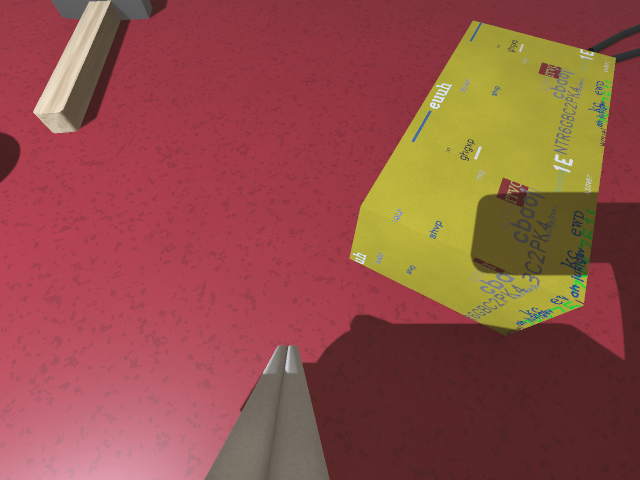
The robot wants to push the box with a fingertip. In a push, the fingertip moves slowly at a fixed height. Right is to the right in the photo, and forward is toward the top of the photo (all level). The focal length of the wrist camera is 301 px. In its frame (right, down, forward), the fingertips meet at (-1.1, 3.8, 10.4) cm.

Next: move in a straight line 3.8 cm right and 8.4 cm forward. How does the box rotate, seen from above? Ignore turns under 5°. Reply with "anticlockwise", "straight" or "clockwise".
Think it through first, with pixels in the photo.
The push goes from (288, 350) to (375, 167).
In the photo, it goes mostly up.
The center of mass is at (486, 154). Projected to the push's height, it's at (501, 133).
The push's line passes left of the center of mass.
Pushing up, left of the center of mass, turns it clockwise.
Answer: clockwise
